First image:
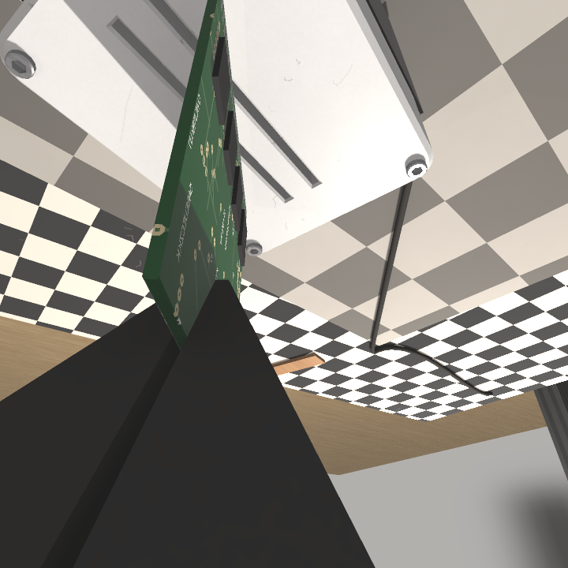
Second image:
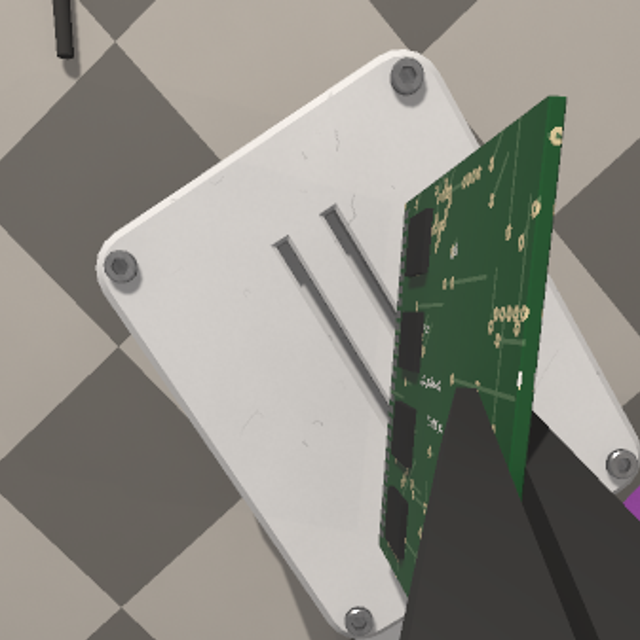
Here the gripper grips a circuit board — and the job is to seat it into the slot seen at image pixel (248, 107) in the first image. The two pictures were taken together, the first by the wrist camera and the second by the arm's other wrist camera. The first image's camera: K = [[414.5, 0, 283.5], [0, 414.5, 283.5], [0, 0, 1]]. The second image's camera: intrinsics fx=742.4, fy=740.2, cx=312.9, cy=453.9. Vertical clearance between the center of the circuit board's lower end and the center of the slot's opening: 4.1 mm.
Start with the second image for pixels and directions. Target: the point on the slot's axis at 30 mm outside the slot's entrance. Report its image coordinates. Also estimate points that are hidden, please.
x=396, y=415

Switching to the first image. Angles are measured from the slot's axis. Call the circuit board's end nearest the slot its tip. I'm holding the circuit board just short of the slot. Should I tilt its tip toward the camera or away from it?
Away from the camera.

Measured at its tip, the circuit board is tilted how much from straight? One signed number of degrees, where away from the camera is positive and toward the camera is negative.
-1.9°

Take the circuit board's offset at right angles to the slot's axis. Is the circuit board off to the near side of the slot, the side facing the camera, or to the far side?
far

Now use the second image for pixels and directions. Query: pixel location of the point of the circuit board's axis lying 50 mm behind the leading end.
x=482, y=420

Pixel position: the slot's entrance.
x=371, y=389

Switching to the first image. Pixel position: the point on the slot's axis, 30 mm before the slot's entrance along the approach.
x=245, y=198

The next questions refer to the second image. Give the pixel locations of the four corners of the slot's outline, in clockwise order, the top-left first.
x=277, y=248, x=288, y=241, x=458, y=518, x=448, y=524

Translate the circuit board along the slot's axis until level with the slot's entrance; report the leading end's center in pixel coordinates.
x=392, y=378

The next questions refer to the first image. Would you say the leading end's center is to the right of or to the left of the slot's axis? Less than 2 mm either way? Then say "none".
Left

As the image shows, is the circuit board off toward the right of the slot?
No

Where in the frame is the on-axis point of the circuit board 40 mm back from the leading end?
x=216, y=267

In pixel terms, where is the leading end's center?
x=233, y=126

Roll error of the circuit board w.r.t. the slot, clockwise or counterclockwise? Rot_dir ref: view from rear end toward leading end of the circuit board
Clockwise

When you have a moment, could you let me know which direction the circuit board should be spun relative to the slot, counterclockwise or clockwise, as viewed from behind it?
Counterclockwise

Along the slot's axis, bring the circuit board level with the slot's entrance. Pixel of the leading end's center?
x=234, y=115

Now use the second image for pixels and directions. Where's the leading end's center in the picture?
x=395, y=381
